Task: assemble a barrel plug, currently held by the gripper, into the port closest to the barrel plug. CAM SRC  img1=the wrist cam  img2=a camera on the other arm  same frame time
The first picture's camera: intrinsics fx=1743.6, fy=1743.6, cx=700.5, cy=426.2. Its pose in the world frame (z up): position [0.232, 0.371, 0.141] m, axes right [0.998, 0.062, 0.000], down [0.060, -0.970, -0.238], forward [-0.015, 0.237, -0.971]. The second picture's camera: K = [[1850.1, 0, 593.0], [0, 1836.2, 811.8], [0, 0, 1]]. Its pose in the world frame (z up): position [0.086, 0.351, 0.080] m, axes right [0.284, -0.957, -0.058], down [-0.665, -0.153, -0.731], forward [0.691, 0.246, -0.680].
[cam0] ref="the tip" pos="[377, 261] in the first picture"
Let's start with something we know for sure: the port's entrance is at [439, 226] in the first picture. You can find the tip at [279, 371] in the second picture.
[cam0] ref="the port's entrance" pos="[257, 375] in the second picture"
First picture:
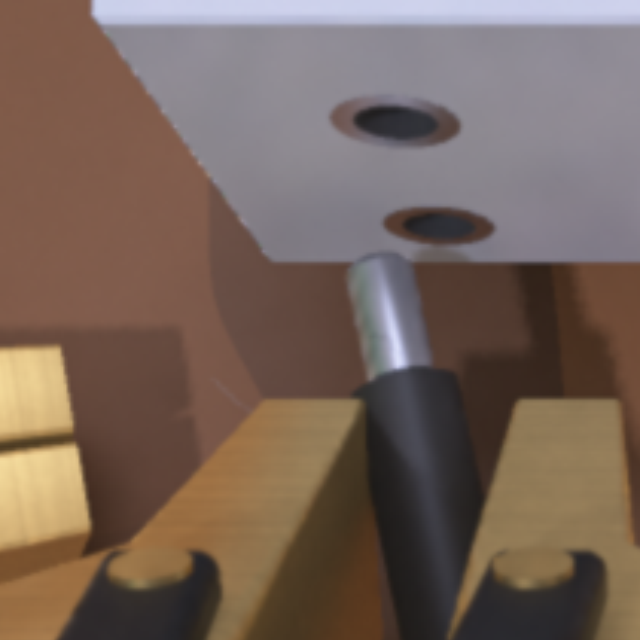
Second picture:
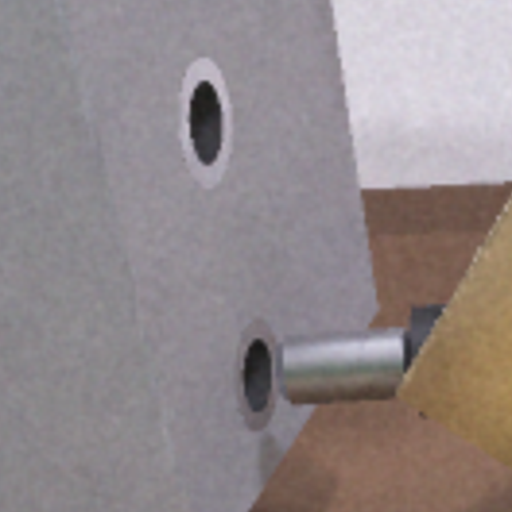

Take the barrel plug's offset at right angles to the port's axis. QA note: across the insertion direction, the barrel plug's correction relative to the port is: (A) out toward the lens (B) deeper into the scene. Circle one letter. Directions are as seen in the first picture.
B
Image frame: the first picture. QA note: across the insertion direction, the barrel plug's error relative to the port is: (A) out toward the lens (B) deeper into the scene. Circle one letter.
A
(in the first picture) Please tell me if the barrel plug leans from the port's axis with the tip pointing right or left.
Left
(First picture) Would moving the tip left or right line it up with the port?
Right
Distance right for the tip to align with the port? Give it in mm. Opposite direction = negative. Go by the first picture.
5
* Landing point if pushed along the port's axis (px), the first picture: [379, 212]
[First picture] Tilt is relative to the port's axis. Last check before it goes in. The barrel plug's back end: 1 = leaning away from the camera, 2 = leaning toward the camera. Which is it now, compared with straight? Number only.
2
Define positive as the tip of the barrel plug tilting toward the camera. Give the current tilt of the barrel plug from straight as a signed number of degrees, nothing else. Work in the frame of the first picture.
-3.0
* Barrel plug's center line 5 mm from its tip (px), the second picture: [342, 367]
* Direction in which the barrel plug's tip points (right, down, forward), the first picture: [-0.24, -0.94, 0.24]
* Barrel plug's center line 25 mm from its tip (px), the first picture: [440, 556]
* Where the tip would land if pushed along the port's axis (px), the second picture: [230, 368]
